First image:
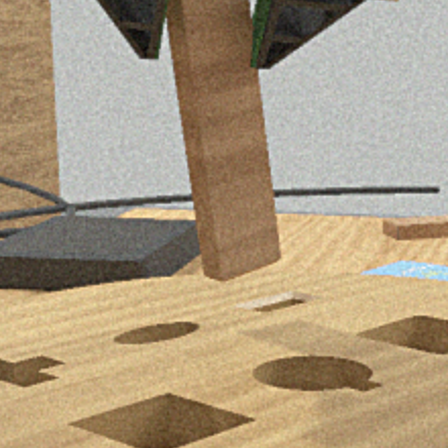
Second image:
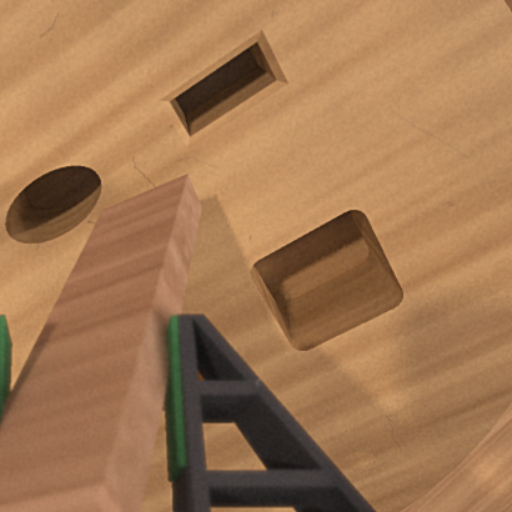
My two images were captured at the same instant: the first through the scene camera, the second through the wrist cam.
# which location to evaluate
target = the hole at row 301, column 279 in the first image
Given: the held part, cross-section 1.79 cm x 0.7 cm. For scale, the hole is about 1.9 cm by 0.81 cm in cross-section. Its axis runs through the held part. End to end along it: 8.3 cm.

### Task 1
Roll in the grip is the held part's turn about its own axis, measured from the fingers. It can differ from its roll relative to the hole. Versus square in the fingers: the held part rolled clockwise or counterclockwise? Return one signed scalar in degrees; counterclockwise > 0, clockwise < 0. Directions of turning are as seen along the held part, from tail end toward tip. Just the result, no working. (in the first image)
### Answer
28
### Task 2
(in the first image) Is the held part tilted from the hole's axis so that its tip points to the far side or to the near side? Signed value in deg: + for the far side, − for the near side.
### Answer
7
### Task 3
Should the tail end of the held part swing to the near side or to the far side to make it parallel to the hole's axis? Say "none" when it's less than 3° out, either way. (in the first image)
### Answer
far side
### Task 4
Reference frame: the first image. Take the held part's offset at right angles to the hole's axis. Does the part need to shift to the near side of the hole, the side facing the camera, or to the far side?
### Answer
far
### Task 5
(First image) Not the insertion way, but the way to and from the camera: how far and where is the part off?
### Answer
21 mm too close to the camera
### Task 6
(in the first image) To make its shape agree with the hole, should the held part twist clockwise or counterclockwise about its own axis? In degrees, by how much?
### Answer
7° counterclockwise
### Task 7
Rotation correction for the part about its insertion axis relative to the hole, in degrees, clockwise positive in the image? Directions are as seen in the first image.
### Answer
-7
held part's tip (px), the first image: (243, 270)
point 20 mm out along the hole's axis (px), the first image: (278, 223)
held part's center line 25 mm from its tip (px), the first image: (229, 166)
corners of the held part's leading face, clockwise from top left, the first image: (209, 278), (262, 258), (276, 262), (223, 282)
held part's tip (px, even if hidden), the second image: (152, 206)
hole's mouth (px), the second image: (223, 92)
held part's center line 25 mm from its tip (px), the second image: (131, 264)
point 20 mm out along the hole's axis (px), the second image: (234, 110)
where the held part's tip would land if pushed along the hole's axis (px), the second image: (151, 188)
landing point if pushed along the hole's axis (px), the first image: (244, 322)
